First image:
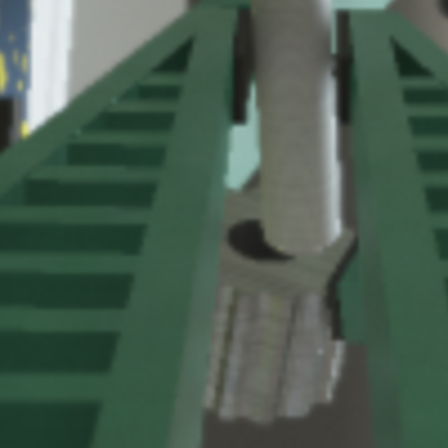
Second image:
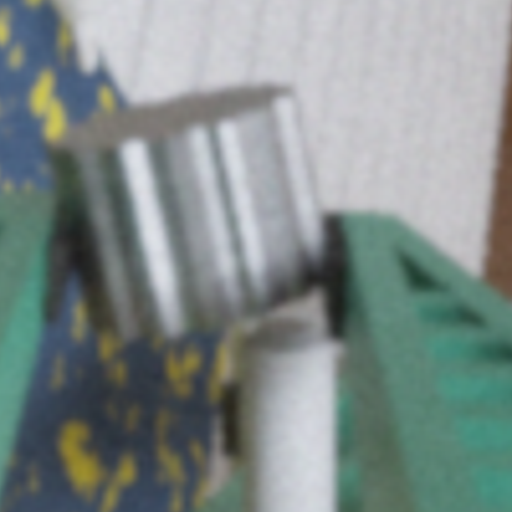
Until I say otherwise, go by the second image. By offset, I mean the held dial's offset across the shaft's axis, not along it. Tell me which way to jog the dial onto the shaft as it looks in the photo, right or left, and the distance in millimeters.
Right, 5 millimeters

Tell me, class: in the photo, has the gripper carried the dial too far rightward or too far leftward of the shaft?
It has carried it too far leftward.

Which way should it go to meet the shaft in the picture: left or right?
Right

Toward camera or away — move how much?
5 mm away from the camera.

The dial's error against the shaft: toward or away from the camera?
Toward

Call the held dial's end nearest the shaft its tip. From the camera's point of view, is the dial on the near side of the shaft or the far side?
The near side.

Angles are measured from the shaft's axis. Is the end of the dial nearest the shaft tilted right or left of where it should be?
right

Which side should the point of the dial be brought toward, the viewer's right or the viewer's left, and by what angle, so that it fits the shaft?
The viewer's left, 12°
